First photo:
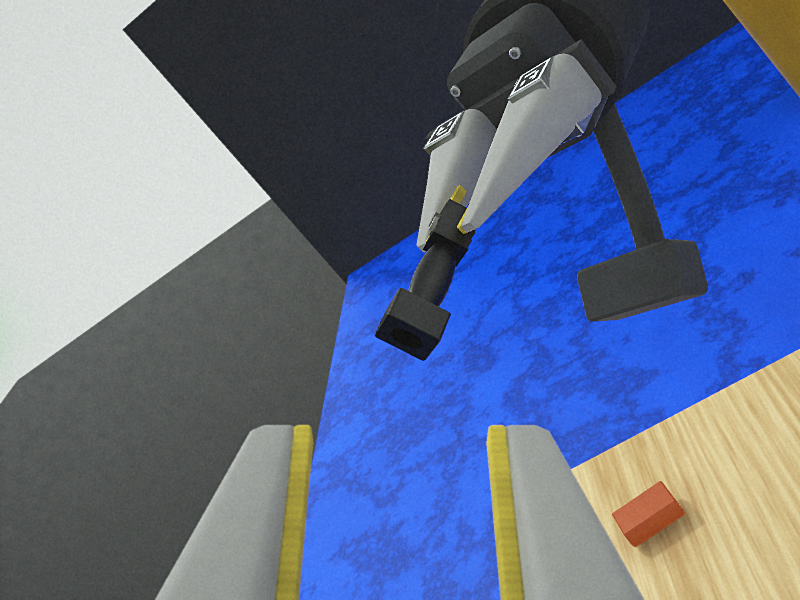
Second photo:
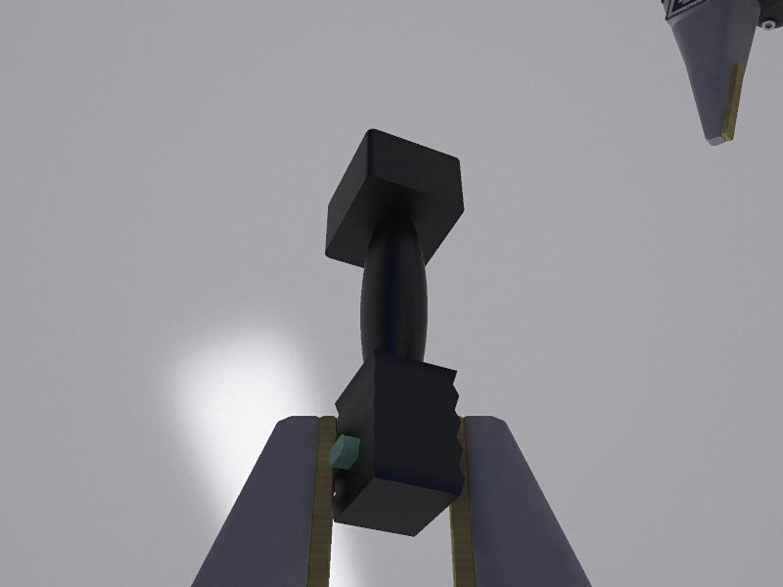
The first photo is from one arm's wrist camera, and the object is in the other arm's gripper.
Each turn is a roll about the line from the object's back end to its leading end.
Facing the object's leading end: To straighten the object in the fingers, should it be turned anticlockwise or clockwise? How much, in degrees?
24 degrees clockwise
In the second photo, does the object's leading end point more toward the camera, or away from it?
Away
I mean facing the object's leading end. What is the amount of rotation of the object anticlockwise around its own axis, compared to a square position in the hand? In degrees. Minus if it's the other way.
+24
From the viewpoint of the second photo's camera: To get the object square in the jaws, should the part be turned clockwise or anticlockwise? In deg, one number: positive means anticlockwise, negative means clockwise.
+24
